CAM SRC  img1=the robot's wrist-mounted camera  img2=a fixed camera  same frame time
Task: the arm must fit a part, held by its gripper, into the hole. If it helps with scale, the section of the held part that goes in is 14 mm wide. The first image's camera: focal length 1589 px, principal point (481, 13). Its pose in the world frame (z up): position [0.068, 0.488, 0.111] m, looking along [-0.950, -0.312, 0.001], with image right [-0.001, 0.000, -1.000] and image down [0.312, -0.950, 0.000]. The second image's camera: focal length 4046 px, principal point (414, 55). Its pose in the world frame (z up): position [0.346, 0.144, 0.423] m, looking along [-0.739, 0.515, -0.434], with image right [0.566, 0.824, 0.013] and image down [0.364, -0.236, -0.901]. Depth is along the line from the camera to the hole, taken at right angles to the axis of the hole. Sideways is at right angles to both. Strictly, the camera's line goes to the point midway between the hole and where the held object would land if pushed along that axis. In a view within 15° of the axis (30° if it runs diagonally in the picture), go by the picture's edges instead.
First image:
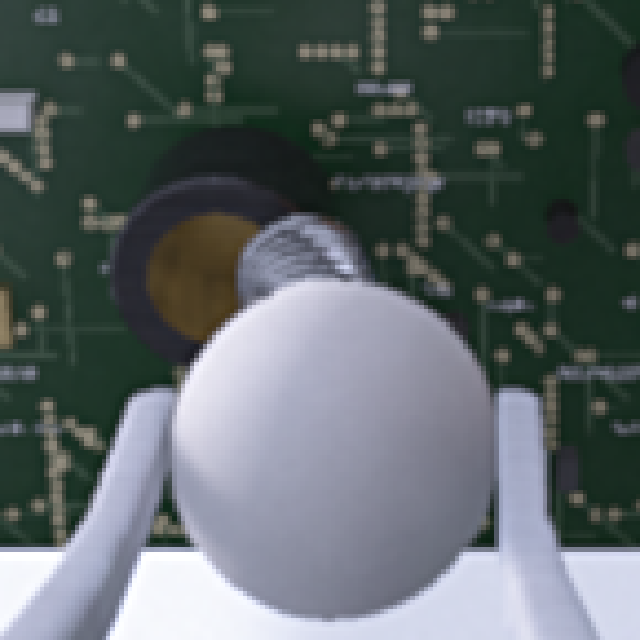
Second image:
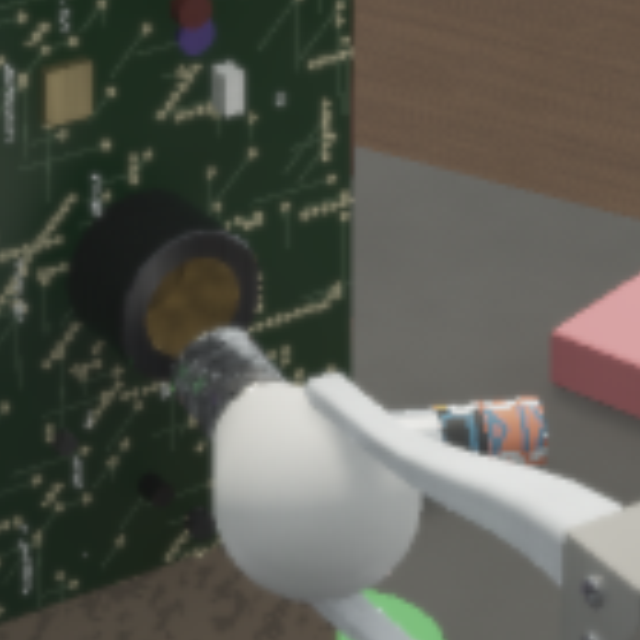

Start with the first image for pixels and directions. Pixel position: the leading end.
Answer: (302, 270)
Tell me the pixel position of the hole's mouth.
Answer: (219, 280)
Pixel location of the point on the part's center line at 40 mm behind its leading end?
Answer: (348, 511)
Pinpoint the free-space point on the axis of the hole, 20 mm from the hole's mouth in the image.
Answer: (186, 379)
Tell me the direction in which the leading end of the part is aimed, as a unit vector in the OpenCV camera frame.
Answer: [-0.20, -0.35, 0.91]
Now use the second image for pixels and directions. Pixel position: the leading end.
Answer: (210, 363)
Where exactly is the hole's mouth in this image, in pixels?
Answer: (192, 307)
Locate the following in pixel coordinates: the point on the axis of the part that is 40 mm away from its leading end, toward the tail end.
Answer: (348, 537)
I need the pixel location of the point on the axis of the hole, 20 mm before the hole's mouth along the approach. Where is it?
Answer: (268, 366)
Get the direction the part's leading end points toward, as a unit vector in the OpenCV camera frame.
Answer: [-0.51, -0.55, 0.66]
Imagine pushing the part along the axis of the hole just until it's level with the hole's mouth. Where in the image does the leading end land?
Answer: (205, 359)
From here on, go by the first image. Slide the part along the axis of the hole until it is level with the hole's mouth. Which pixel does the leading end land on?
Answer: (303, 263)
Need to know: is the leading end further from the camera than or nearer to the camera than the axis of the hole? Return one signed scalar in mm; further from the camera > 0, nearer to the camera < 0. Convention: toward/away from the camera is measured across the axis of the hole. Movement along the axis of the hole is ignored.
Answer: -5
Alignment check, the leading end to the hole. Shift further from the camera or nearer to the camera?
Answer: Further
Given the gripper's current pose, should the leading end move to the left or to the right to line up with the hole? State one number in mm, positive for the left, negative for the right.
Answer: 8
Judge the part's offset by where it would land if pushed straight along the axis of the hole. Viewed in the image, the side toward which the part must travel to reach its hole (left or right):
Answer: Left
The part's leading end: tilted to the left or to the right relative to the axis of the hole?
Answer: Left
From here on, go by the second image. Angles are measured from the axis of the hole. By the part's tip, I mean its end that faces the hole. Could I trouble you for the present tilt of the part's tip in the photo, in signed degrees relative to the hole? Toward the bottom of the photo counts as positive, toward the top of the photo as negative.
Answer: -10°
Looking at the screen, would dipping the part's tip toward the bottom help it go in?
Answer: Yes
